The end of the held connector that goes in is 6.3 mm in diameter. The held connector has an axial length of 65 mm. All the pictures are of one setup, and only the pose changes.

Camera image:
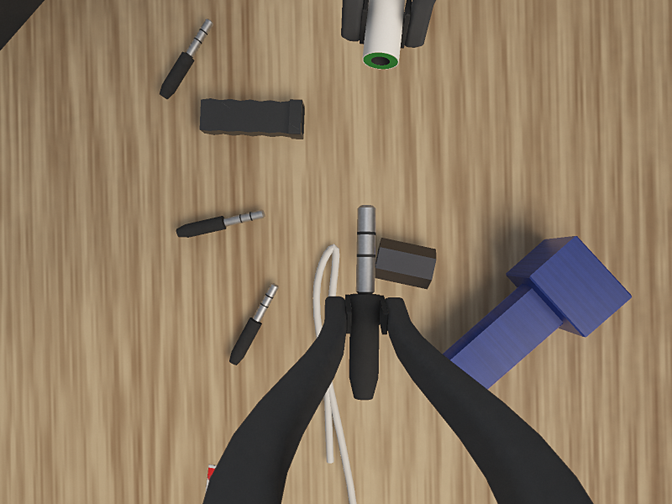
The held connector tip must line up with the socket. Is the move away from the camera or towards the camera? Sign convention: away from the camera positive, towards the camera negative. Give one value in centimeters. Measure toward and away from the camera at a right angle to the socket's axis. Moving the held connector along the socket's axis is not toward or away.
0.10
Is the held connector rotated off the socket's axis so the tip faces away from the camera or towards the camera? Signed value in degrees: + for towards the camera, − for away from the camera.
1
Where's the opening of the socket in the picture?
[380, 61]
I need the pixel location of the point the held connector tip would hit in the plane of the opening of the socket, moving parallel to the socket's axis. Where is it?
[382, 59]

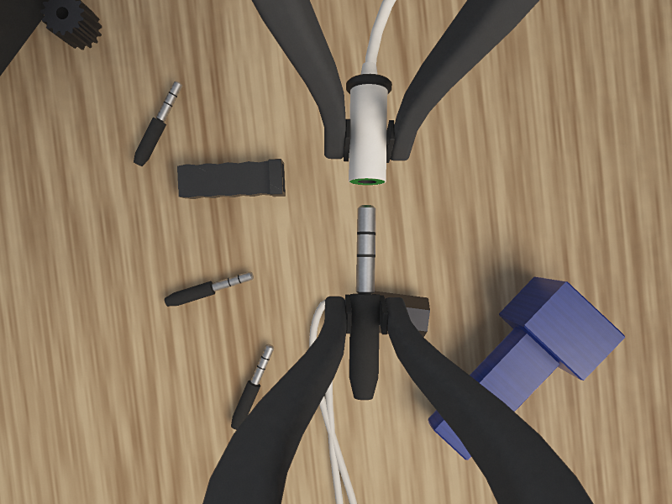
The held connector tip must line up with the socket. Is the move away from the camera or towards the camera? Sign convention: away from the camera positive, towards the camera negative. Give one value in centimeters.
0.00
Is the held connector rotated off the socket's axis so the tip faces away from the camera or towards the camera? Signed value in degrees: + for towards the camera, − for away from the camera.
0
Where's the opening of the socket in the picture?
[367, 181]
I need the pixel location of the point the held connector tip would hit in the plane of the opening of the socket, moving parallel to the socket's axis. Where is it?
[367, 181]

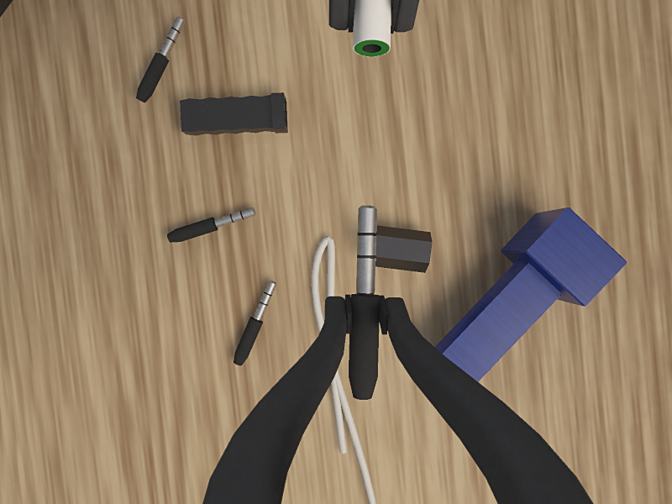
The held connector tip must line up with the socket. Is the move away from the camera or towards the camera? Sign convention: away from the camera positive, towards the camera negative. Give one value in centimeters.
0.17
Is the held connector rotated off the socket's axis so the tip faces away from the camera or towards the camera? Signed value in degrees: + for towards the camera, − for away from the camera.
3
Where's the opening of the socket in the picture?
[371, 48]
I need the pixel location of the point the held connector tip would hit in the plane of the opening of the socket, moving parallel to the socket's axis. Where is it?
[370, 46]

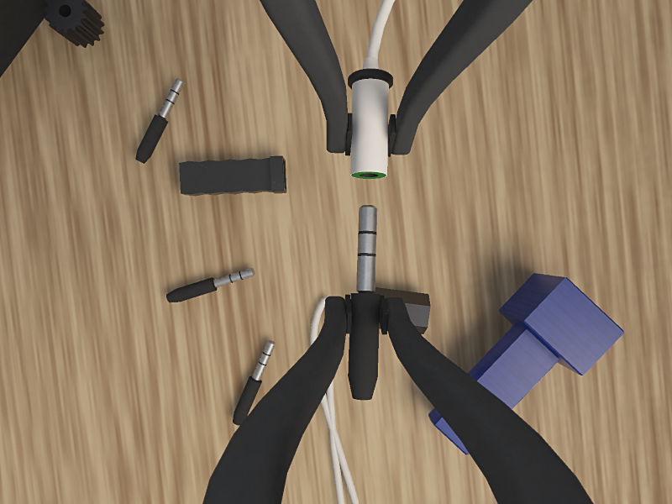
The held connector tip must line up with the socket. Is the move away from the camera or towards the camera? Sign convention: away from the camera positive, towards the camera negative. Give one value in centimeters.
0.00
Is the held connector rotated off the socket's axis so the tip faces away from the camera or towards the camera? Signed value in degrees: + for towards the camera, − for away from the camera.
-3
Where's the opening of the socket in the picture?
[368, 175]
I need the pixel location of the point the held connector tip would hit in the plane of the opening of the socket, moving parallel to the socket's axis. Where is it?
[368, 175]

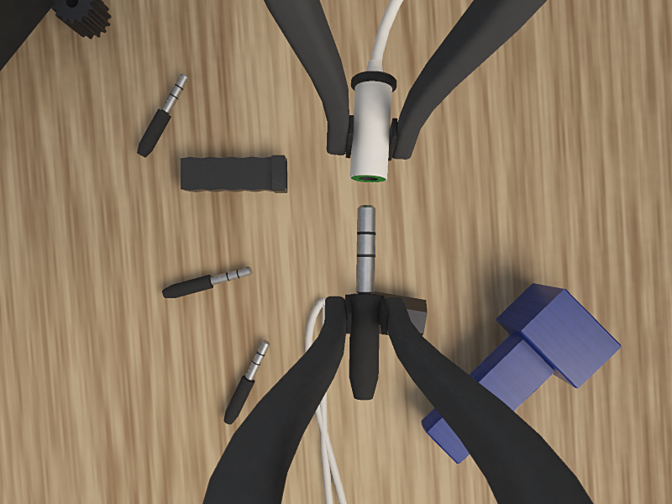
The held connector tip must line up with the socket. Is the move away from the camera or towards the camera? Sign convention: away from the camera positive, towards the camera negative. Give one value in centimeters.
0.00
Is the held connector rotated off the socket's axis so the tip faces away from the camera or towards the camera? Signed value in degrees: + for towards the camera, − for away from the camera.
0
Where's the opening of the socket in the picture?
[368, 178]
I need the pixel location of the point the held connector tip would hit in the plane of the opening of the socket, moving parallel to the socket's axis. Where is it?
[368, 178]
